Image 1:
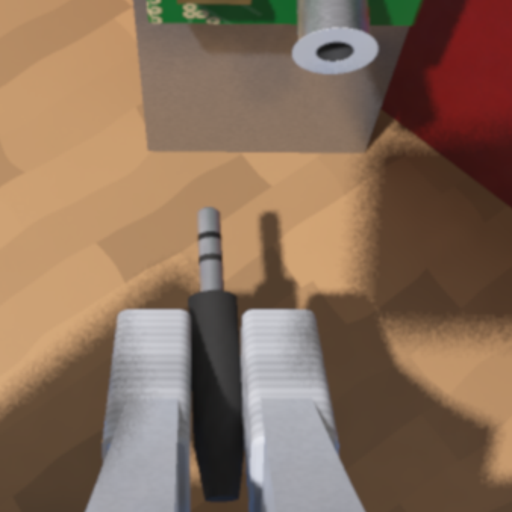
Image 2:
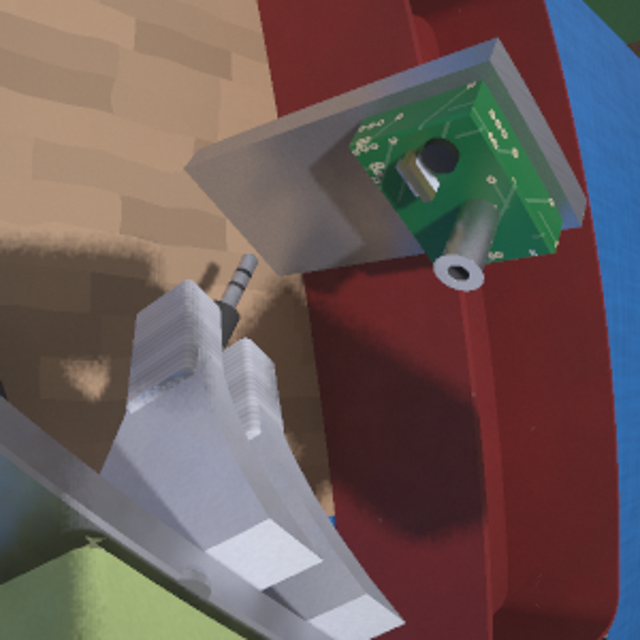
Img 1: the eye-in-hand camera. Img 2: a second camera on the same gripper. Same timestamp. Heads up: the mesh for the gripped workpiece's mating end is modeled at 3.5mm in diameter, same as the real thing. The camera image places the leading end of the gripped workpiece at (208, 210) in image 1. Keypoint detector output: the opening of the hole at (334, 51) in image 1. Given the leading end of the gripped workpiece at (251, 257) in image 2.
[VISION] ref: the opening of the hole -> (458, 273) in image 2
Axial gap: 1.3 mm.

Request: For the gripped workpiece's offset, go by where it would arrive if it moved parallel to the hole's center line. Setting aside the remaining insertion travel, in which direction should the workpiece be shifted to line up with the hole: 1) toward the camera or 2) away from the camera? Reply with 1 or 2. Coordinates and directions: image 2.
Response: 1
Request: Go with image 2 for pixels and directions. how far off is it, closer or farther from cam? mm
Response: farther, 24.7 mm
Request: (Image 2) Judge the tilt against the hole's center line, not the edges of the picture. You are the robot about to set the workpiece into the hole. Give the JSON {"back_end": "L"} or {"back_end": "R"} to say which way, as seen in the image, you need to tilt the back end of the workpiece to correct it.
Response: {"back_end": "L"}
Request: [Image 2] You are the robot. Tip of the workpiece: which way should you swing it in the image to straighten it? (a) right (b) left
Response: a
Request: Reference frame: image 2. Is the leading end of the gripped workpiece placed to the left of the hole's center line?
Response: yes
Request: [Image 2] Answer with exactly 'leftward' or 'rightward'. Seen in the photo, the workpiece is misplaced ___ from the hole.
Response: leftward
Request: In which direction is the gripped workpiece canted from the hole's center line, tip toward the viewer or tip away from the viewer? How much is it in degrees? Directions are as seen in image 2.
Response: 0°
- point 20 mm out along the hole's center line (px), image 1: (343, 219)
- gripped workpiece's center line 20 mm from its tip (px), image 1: (214, 339)
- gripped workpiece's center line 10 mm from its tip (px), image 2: (232, 295)
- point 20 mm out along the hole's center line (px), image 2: (422, 365)
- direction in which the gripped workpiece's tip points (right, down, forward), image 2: [0.43, -0.73, 0.53]
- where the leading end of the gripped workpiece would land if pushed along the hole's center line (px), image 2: (254, 252)
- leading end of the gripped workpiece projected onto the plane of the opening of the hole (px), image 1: (208, 202)
